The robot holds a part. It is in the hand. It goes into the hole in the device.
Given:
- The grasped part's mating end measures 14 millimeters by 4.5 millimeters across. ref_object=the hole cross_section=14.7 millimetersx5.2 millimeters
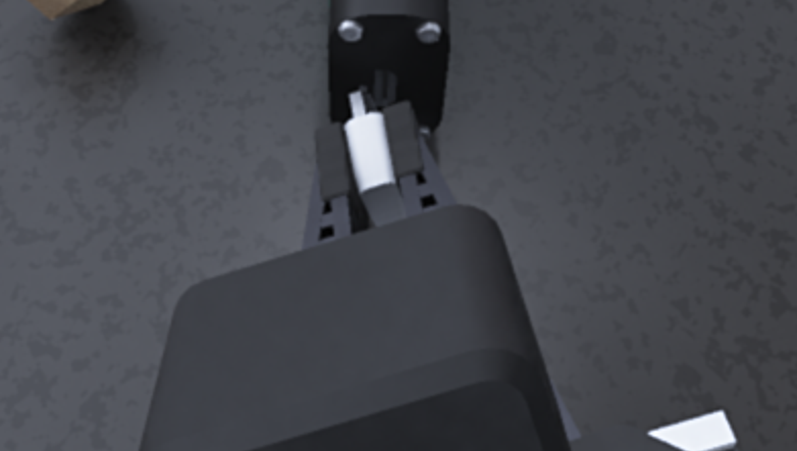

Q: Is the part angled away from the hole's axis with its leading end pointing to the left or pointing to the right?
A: left

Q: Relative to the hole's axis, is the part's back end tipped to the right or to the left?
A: right

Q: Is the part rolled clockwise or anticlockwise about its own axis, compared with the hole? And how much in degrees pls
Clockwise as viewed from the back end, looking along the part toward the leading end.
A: anticlockwise, 16°

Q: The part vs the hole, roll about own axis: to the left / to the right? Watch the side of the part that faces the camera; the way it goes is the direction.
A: left

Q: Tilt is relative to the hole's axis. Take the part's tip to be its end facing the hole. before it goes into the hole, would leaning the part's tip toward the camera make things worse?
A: no
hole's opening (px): [385, 88]
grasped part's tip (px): [366, 108]
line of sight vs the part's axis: 51°
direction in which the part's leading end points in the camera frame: [-0.18, -0.67, 0.72]
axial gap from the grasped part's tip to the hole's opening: 5.3 mm
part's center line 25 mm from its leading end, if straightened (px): [364, 199]
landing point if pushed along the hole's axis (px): [366, 90]
